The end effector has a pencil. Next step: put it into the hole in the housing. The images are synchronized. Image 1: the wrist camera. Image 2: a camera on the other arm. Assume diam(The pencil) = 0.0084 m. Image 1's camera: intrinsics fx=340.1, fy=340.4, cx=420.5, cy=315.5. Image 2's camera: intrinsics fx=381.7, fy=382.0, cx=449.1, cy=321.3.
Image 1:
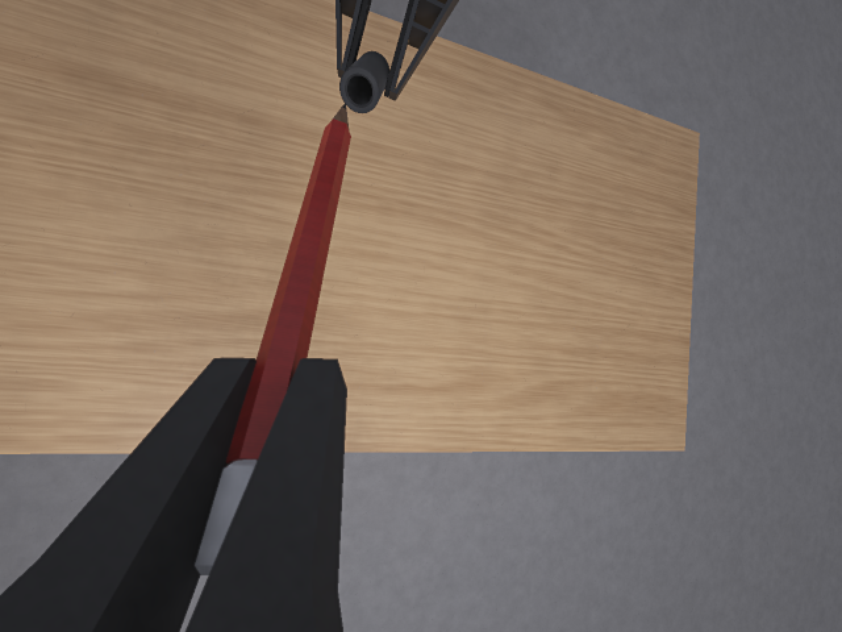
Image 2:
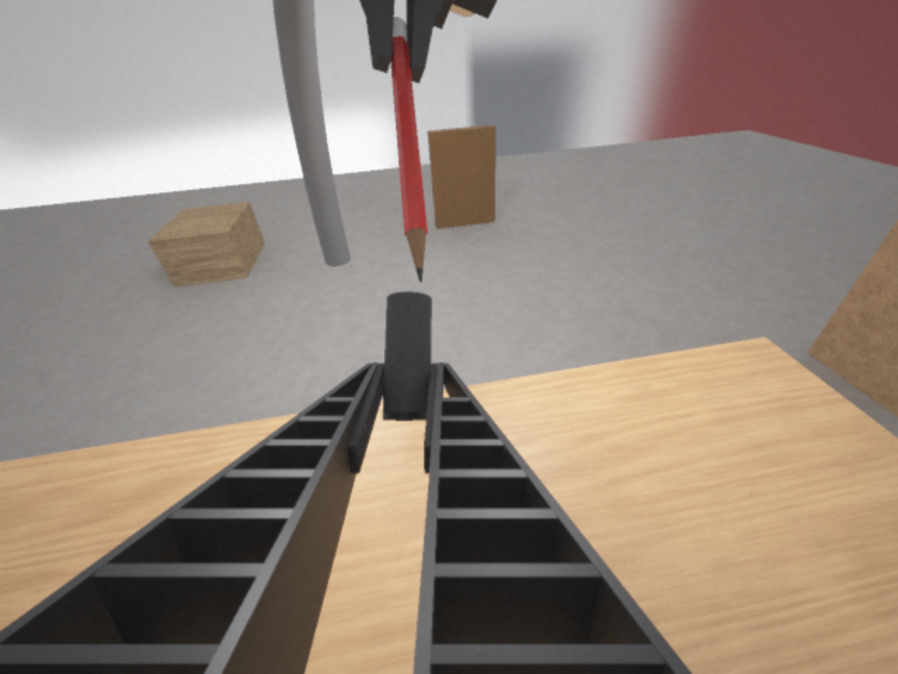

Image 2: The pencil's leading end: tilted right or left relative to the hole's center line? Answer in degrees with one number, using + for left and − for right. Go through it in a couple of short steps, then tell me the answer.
Leading end at [420, 281]
50 mm back along its center line: [409, 164]
If it were straight, that would be at [422, 149]
The difference has a component of 12.9 px left
At about 2.71 px/mm, that's 12.9 / 2.71 = 4.8 mm
Its back end leans asin(4.8 / 50) = 6° that way, so its leading end points right
=> -6
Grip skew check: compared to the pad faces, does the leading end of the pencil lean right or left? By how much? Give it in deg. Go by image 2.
3° right
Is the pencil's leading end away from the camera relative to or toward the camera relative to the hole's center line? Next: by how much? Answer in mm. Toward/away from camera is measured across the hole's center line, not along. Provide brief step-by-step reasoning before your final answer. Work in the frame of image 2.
Image 2: leading end at [420, 281], hole at [409, 297]
Image 1: leading end at [344, 105], hole at [359, 91]
Let g be the gap along the axis, d the offset away from image 2's camera, and s the offset to the right in image 2
s ≈ 3.6 mm
In image 2 it looks 5.3 mm out along the axis: 0.96 g - 0.27 d = 5.3
In image 1 it looks 6.8 mm out along the axis: 0.26 g + 0.84 d + 0.48 s = 6.8
Solving: g = 6.6 mm, d = 4.0 mm
=> 4.0 mm away
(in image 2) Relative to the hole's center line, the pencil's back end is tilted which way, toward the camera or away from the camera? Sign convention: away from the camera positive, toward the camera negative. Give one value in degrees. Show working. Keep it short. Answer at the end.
Leading end at [420, 281]
50 mm back along its center line: [409, 164]
If it were straight, that would be at [422, 149]
The difference has a component of 13.6 px away from the camera
At about 1.68 px/mm, that's 13.6 / 1.68 = 8.1 mm
Its back end leans asin(8.1 / 50) = 9° that way, so its leading end points toward the camera
=> 9
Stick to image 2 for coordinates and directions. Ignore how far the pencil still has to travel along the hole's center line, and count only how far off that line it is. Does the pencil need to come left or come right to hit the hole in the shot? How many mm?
Left, 3.6 mm
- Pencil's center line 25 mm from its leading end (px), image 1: [335, 142]
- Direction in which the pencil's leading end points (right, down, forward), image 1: [-0.02, -0.81, 0.58]
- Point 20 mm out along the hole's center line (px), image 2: [410, 239]
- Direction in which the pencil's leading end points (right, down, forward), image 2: [0.11, 0.93, -0.35]
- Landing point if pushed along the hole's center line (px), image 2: [420, 300]
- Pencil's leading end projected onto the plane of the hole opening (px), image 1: [348, 100]
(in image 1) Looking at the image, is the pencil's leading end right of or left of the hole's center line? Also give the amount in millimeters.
4.5 mm left
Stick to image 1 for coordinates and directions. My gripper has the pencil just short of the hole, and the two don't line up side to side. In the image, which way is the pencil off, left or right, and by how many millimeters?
Left, 4.5 mm
